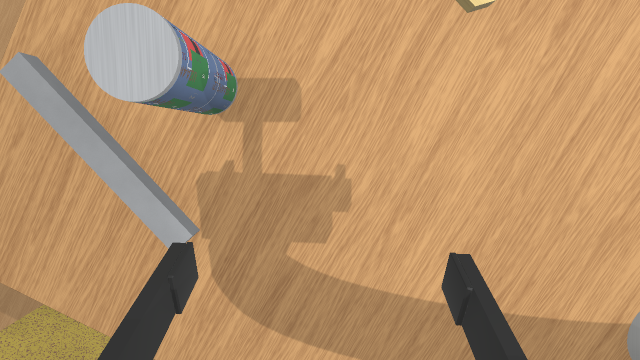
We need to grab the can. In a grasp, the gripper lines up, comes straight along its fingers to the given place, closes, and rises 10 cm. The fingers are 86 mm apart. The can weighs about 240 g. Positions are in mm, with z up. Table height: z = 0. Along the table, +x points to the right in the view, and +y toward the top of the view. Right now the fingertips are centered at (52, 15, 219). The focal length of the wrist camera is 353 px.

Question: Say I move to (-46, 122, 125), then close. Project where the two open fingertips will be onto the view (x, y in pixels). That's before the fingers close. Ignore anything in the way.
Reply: (76, 23) and (225, 28)

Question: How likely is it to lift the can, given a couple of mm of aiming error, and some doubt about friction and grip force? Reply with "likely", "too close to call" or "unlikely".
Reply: too close to call
